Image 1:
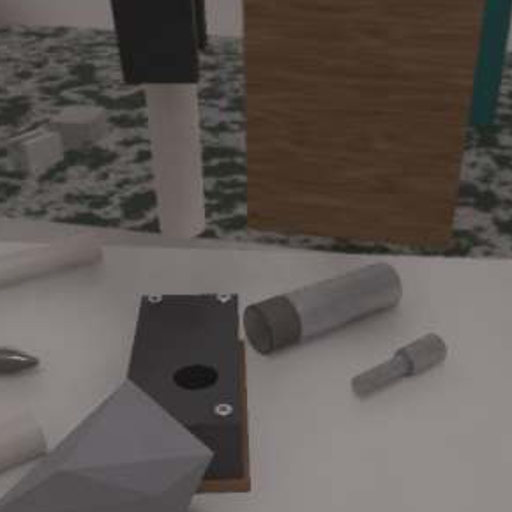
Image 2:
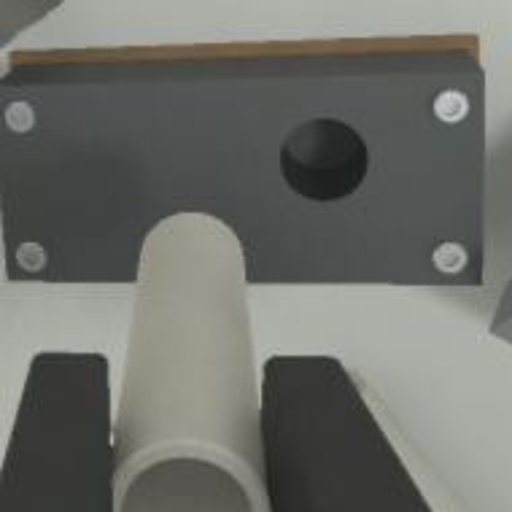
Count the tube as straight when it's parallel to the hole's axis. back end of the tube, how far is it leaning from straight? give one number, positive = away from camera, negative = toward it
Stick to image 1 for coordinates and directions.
-5.1°
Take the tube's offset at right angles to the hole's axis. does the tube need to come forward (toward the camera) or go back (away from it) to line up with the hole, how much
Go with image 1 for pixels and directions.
forward, 19 mm
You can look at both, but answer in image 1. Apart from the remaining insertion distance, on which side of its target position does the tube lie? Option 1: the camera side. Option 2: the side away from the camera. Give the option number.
2
